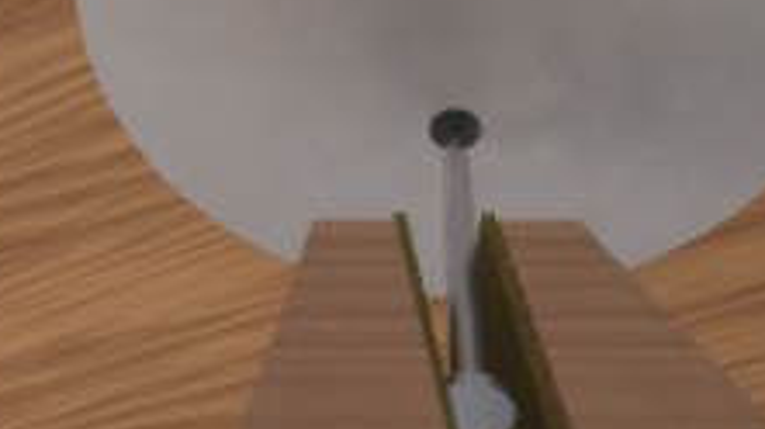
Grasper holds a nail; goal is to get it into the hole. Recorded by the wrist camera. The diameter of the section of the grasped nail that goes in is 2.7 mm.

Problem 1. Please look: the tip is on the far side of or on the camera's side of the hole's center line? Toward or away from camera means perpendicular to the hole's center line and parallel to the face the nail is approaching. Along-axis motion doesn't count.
Far side
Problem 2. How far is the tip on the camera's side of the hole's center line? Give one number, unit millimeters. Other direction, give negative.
-0.6
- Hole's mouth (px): (455, 129)
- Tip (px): (454, 136)
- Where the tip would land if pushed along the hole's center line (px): (454, 135)
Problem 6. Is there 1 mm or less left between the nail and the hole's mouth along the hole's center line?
Yes
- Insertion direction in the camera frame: [0.14, -0.52, 0.85]
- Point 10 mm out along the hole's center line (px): (460, 203)
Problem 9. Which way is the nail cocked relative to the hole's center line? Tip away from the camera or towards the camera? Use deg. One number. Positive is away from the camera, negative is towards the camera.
+1
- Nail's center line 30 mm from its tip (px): (470, 395)
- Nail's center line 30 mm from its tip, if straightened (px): (473, 399)
